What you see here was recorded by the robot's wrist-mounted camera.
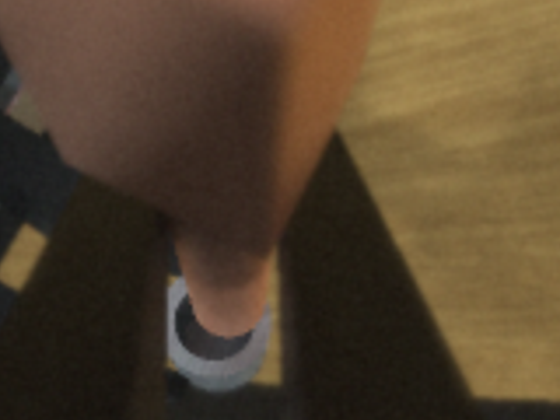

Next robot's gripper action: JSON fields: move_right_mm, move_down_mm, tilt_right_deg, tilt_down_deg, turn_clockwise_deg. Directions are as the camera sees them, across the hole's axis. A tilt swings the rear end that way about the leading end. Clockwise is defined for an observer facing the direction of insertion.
{"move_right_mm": -1.7, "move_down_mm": 0.5, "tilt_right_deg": 0, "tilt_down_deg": 0, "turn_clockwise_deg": 0}
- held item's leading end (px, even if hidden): (228, 302)
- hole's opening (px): (214, 321)
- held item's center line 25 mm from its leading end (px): (224, 246)
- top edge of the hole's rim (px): (214, 281)
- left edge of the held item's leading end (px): (197, 302)
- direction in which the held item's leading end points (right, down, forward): [0.05, 0.44, 0.90]
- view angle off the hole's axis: 9°
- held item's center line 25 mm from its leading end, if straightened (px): (225, 246)
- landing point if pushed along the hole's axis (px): (229, 316)
